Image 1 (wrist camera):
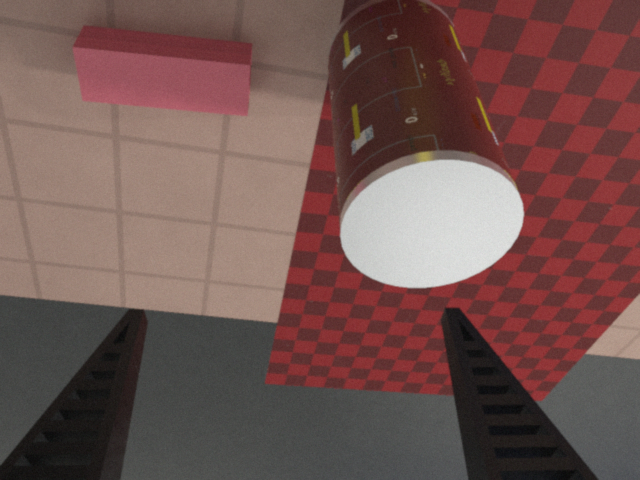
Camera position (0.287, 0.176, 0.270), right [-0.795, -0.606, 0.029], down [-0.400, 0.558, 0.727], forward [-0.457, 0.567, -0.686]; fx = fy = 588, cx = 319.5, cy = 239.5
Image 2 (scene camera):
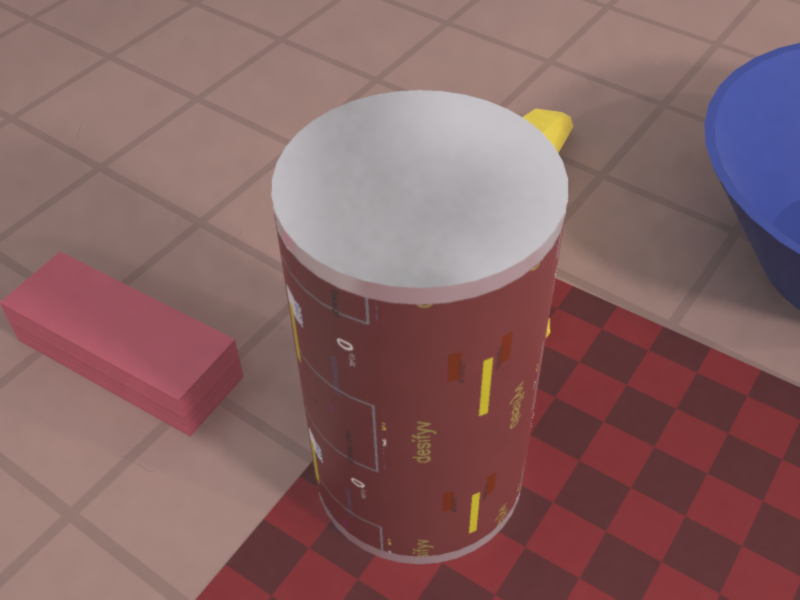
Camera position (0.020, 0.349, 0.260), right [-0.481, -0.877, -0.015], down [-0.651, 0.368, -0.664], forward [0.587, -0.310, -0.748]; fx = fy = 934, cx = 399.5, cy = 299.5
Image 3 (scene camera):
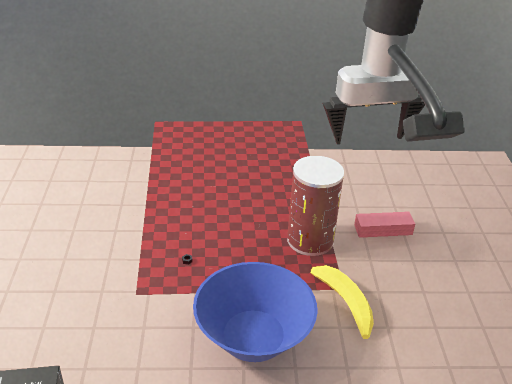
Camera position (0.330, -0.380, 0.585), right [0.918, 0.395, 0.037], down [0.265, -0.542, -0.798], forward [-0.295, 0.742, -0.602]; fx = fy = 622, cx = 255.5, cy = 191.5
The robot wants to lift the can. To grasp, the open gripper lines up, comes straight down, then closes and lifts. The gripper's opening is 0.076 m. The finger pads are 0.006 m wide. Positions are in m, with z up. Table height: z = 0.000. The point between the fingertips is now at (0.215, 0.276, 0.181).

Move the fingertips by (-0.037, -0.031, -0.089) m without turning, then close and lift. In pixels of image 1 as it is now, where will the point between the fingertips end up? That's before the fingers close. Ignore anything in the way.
(430, 105)

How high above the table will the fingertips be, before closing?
0.092 m

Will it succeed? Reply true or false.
false

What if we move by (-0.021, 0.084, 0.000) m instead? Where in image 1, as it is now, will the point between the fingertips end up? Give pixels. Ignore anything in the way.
(206, 451)

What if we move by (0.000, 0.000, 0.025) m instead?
(295, 404)

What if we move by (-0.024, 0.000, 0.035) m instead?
(380, 472)

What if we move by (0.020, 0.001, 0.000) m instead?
(226, 287)

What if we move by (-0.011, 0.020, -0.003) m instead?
(286, 355)

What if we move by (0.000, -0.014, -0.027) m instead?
(325, 208)

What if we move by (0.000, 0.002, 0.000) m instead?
(290, 319)
